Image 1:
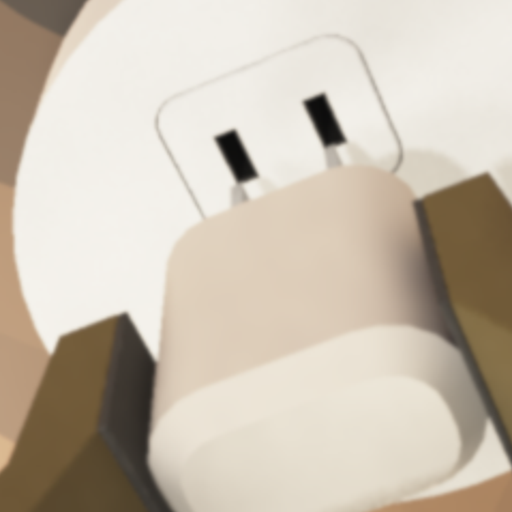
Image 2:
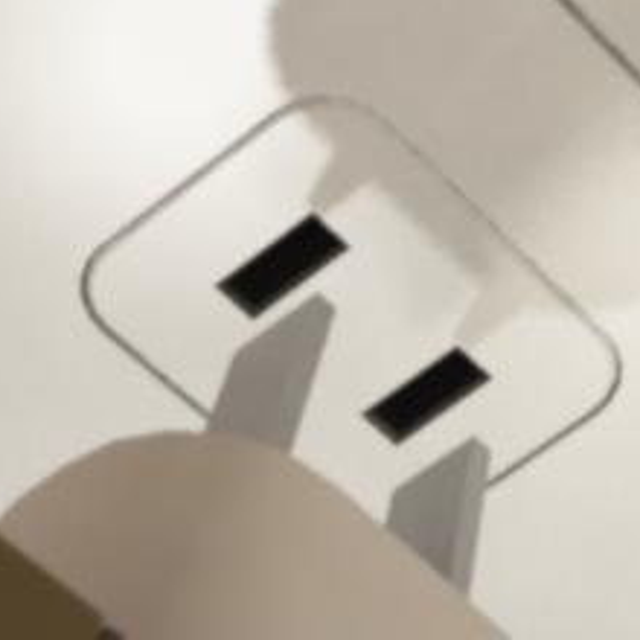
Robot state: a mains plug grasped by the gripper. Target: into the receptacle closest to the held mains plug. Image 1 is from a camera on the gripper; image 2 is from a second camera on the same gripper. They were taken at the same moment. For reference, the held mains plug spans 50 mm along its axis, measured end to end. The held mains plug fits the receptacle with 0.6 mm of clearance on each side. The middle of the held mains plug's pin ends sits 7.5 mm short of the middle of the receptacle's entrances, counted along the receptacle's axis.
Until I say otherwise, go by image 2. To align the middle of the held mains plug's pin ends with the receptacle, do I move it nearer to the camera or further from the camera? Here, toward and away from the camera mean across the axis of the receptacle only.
further
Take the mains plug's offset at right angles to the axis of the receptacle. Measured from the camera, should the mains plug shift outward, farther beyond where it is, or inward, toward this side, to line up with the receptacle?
Outward
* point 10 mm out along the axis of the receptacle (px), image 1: (283, 177)
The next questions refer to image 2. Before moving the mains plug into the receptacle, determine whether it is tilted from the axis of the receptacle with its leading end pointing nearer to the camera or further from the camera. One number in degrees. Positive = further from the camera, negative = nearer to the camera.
-1
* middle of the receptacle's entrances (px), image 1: (280, 139)
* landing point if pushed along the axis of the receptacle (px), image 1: (289, 155)
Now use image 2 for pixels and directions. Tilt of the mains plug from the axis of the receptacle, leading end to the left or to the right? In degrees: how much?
1° right
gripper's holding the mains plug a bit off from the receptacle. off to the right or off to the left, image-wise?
to the right
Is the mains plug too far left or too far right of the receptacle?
right
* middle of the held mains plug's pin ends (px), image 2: (366, 396)
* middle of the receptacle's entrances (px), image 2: (355, 332)
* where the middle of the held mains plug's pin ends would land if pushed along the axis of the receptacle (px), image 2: (387, 308)
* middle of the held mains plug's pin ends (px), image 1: (291, 184)
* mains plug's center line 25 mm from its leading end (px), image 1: (303, 297)
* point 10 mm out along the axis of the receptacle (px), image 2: (324, 455)
